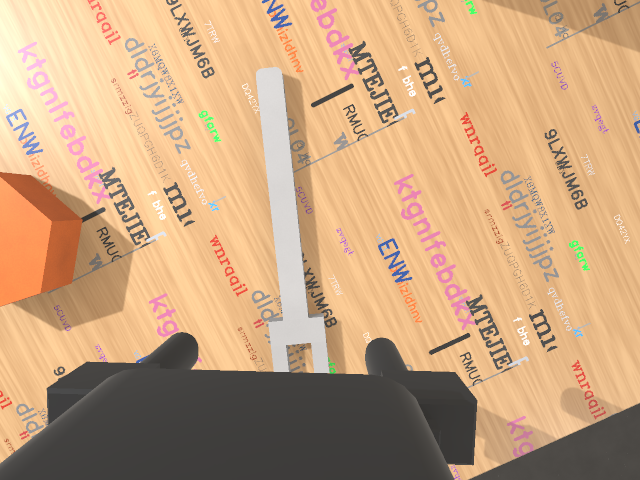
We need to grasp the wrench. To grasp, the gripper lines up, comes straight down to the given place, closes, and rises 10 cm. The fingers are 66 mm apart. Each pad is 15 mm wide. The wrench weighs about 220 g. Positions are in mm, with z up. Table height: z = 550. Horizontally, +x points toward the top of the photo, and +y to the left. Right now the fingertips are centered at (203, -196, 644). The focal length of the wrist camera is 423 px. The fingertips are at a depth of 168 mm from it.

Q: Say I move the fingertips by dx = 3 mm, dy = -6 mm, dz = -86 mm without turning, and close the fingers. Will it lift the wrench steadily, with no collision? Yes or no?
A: No

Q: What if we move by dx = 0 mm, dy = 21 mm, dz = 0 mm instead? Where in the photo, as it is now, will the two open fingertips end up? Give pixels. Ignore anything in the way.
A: (147, 350) and (313, 355)

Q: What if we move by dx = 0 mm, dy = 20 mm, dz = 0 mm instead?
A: (147, 350) and (313, 355)
